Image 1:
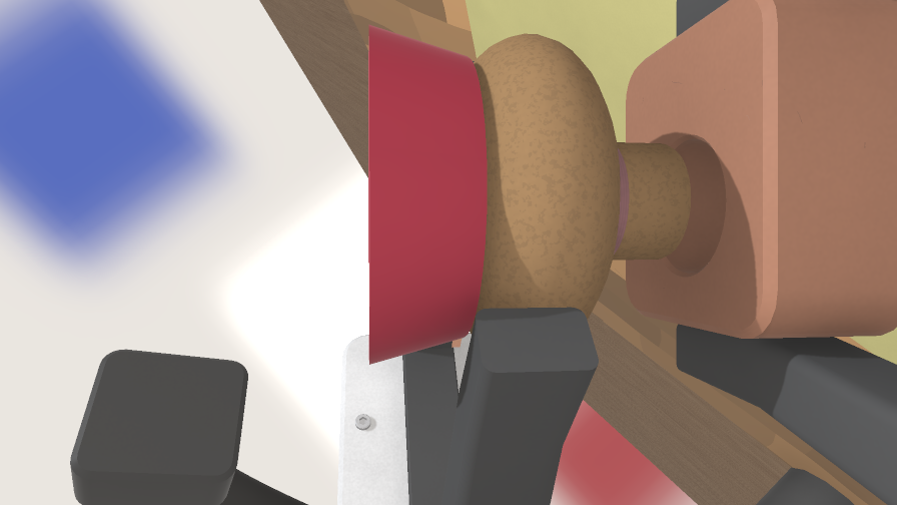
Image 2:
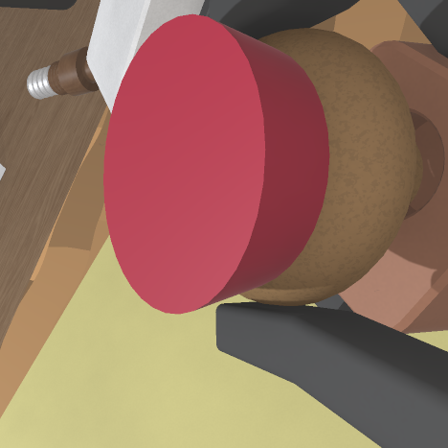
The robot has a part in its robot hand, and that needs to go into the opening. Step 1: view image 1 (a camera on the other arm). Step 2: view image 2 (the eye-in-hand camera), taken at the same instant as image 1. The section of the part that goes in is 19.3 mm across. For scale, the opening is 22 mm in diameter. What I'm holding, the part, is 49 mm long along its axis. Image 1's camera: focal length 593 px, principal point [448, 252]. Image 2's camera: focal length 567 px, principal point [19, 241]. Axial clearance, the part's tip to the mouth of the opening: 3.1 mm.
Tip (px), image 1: [661, 202]
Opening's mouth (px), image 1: [683, 206]
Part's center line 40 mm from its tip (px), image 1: [423, 199]
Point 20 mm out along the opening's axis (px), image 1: [567, 205]
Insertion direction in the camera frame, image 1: [0.99, 0.00, 0.13]
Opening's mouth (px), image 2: [387, 165]
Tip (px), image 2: [379, 173]
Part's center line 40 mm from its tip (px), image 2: [206, 169]
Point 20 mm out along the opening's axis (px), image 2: [307, 163]
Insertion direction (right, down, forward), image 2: [0.96, -0.02, 0.28]
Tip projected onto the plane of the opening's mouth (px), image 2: [390, 173]
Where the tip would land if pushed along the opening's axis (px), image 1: [678, 202]
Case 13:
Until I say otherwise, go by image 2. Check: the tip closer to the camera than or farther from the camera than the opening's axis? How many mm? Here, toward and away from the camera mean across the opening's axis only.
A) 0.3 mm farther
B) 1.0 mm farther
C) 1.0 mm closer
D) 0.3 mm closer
C
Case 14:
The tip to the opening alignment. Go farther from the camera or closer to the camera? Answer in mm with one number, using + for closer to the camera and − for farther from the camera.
-1.0
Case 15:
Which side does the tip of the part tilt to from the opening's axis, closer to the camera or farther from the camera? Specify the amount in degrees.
0 deg
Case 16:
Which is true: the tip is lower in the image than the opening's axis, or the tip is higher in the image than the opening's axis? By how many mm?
Lower, 1.6 mm
